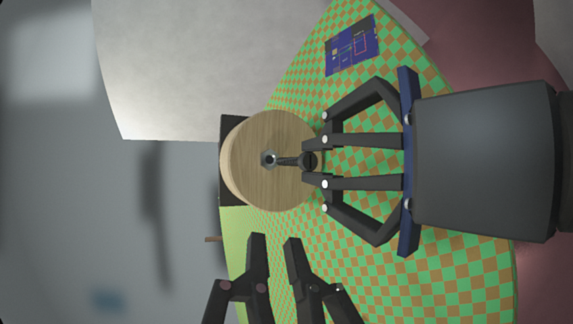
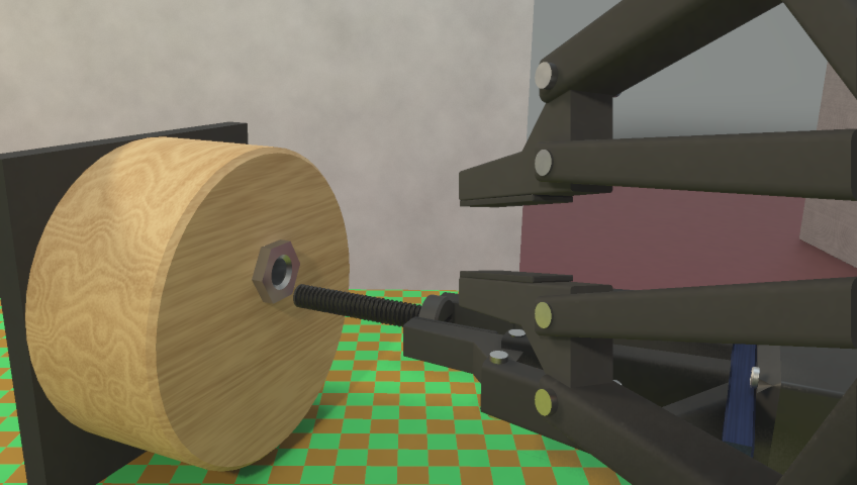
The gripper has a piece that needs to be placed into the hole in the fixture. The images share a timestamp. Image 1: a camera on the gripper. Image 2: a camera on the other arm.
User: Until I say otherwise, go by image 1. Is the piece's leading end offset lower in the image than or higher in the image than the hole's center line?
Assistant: lower

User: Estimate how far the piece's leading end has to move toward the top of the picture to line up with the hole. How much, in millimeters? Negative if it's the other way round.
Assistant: 2.0

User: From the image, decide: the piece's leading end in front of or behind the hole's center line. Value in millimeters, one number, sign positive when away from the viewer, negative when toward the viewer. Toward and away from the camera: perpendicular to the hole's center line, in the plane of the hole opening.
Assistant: 6.3

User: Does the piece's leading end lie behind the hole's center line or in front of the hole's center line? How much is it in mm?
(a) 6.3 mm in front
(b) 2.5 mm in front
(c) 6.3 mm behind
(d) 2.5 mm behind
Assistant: c

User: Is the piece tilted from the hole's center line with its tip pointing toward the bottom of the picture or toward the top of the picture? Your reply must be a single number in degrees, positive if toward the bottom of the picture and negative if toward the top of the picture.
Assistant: 0
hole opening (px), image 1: [270, 159]
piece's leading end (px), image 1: [279, 161]
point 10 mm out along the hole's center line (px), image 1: [274, 159]
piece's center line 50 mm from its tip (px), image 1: [308, 161]
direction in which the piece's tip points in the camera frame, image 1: [-0.49, 0.00, 0.87]
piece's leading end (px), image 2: [299, 295]
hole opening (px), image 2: [281, 272]
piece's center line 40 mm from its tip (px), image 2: [409, 315]
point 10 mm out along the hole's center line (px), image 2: [307, 276]
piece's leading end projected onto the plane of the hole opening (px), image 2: [279, 291]
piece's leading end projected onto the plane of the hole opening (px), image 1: [276, 161]
